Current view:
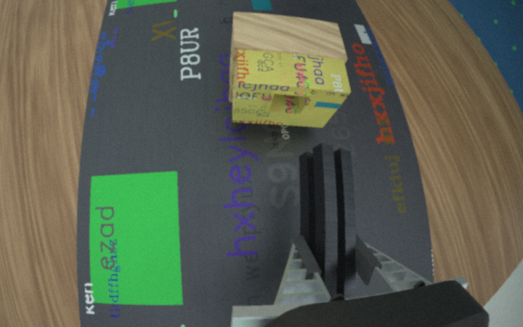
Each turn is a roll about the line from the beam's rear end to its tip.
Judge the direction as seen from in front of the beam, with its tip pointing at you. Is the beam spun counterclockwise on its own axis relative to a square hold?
yes

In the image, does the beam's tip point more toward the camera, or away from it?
away

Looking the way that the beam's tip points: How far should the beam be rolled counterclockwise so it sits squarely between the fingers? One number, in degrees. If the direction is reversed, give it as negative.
18
